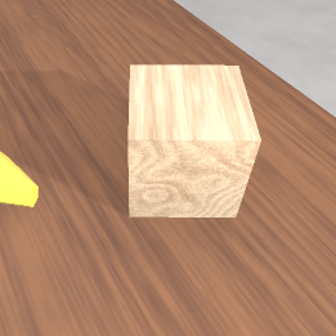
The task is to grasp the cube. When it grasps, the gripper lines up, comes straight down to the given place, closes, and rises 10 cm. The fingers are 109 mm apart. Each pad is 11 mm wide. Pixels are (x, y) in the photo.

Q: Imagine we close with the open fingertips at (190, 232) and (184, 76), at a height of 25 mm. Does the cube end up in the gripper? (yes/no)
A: yes
